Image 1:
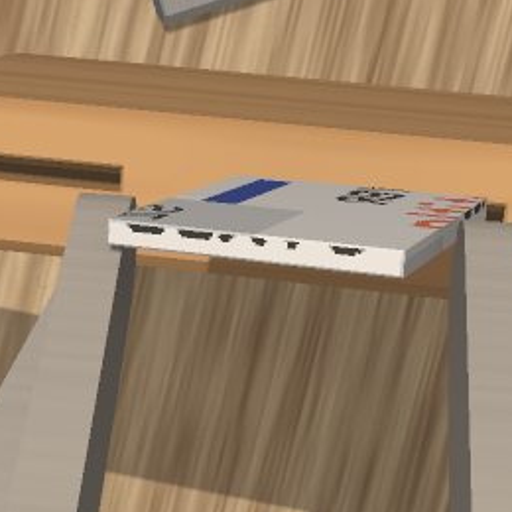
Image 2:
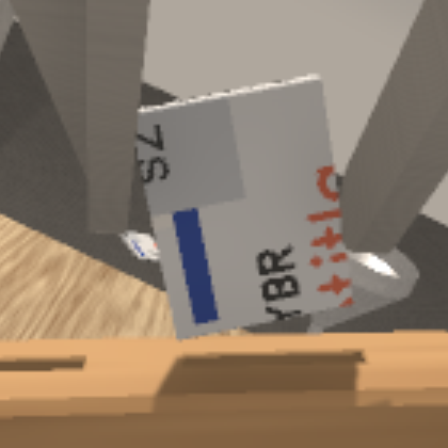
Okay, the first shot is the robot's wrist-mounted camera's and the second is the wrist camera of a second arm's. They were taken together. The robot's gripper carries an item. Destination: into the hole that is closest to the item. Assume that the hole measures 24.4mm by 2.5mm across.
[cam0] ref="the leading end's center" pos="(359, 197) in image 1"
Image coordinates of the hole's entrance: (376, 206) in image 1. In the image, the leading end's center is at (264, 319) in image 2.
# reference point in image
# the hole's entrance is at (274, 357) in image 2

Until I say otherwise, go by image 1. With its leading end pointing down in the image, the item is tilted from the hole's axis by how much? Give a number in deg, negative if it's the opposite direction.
0.7
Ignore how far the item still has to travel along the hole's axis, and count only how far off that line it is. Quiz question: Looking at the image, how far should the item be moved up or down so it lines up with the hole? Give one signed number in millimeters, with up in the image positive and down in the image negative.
-1.6 mm
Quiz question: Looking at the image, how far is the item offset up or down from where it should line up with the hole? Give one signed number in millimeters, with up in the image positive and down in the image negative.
+1.6 mm
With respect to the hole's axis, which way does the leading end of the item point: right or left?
Right
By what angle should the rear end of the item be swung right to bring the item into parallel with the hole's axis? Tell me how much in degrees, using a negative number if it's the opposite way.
10.7
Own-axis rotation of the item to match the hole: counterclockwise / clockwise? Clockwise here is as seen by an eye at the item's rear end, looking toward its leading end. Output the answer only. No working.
Clockwise
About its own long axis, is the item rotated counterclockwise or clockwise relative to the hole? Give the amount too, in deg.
Counterclockwise, 1.8°
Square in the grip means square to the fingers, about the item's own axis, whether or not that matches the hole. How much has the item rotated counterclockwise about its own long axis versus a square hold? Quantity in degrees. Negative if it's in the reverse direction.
0.9
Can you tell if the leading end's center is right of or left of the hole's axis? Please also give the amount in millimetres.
Left, 1.2 mm
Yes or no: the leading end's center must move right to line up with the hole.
Yes
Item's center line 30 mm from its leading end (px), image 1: (258, 244)
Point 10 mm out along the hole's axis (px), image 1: (368, 222)
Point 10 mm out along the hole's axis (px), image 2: (277, 291)
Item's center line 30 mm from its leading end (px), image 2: (227, 108)
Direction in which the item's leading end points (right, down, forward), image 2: [0.17, 0.95, 0.27]
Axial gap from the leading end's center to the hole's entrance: 4.9 mm
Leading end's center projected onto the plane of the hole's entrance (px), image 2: (263, 351)
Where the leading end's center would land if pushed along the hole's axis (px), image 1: (363, 189)
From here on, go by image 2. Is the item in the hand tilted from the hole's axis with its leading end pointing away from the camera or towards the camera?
Away
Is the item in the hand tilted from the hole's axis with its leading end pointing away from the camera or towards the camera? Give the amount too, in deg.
Away, 1.7°
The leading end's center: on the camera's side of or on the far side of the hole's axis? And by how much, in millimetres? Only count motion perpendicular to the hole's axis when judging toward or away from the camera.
Far side, 1.3 mm
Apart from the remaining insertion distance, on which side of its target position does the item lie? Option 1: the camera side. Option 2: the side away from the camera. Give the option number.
2
